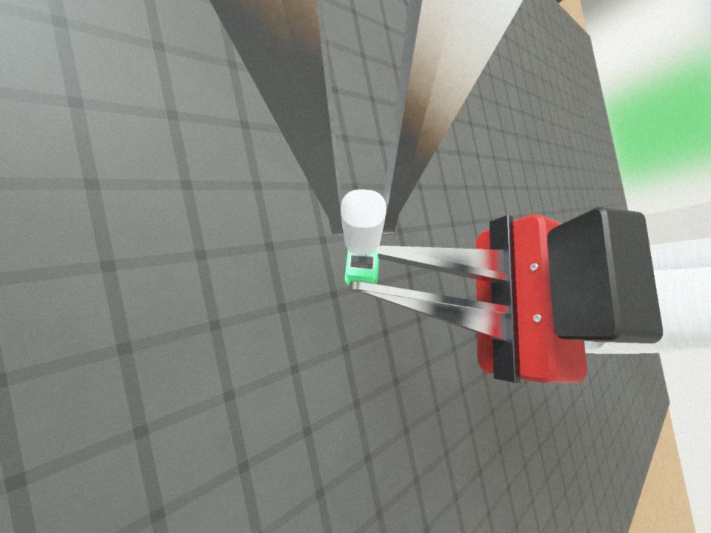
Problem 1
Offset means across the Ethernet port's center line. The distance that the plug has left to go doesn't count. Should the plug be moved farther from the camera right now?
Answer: No
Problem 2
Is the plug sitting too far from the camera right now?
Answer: Yes
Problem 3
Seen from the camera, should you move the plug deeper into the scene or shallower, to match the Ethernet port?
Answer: Shallower
